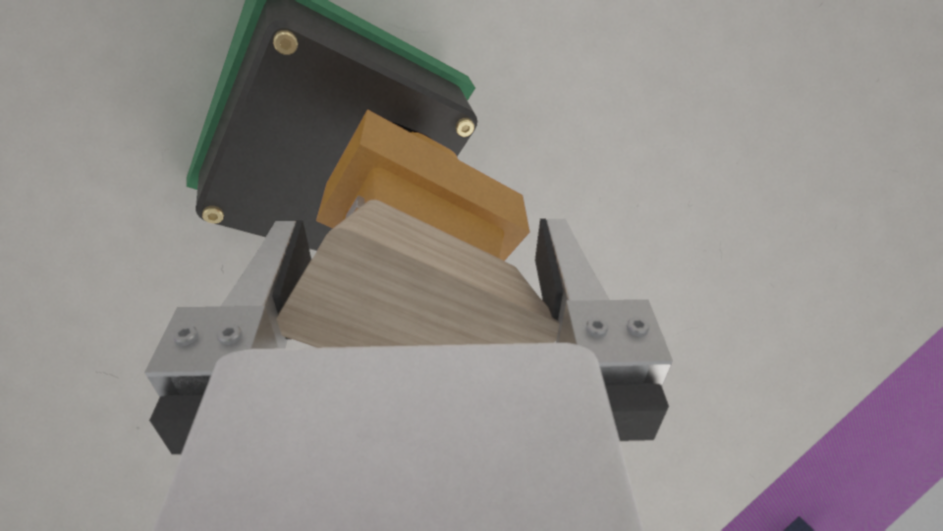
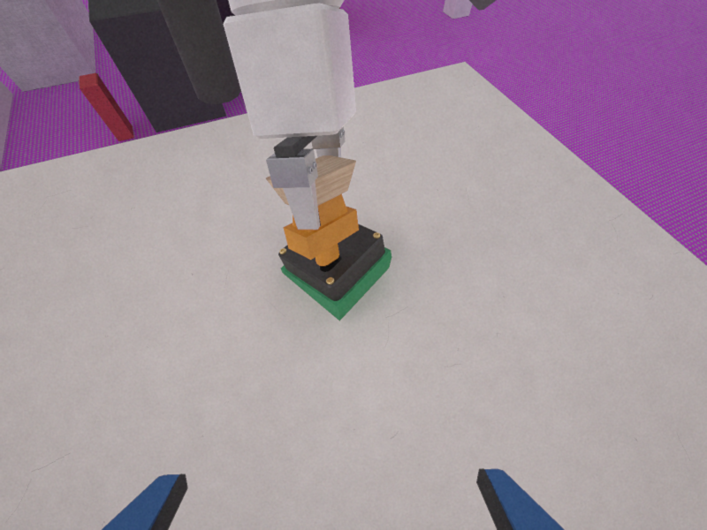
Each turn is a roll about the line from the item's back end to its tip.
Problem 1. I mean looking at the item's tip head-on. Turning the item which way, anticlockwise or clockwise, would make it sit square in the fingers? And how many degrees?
32° clockwise
